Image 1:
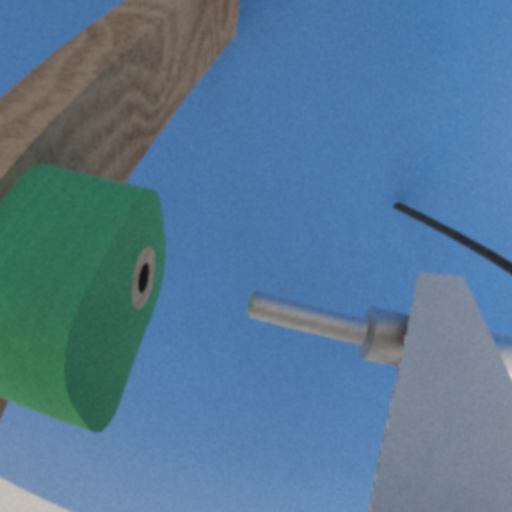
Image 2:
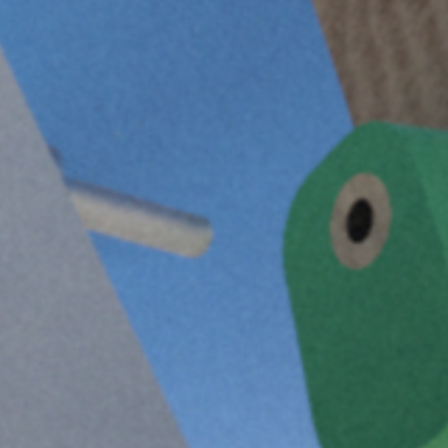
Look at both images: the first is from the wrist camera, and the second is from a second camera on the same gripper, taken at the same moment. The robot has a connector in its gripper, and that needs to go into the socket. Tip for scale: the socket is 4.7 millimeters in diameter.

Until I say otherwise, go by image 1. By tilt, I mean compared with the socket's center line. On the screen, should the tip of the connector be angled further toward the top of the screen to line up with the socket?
No

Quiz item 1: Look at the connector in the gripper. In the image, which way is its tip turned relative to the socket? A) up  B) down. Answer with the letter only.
A

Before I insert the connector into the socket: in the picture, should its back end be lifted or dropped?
Lifted

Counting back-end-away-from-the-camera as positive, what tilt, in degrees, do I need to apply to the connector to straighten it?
-9.7 degrees

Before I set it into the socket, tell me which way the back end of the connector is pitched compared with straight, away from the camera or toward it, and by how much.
Away from the camera by 9.7°

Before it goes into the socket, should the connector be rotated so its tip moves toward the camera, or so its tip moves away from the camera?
It should be rotated so its tip moves away from the camera.

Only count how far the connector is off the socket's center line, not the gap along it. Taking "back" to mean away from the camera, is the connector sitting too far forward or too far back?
too far forward

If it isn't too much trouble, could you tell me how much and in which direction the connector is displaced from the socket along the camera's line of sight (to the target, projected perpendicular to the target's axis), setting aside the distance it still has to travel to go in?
3.3 mm toward the camera
